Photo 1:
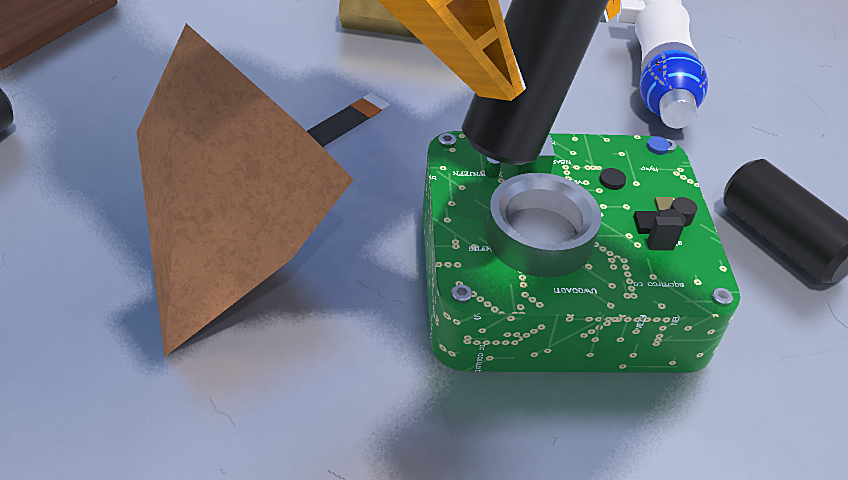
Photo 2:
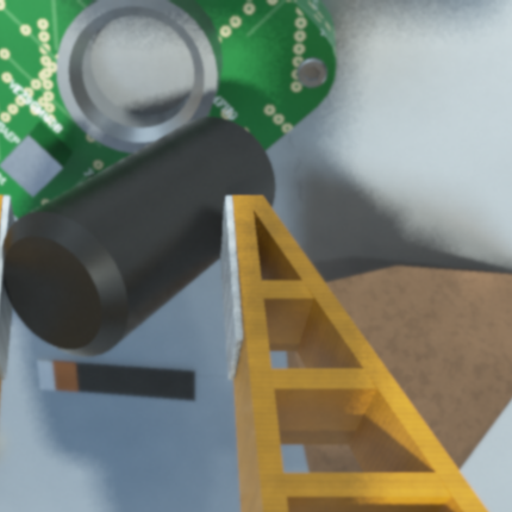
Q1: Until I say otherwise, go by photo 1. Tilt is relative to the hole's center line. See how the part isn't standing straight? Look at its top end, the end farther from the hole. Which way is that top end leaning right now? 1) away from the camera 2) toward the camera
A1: 1

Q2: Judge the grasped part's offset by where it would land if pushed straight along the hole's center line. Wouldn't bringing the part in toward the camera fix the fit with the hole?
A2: No

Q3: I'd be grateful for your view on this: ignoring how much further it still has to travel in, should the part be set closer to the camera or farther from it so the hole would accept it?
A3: farther

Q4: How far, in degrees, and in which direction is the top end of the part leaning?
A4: 12° to the right

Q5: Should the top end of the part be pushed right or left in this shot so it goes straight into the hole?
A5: Left.

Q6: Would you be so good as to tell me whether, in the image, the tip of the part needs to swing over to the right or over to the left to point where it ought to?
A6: It needs to swing 12° over to the right.

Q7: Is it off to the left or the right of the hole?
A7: left

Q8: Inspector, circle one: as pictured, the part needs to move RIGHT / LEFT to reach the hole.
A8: Right
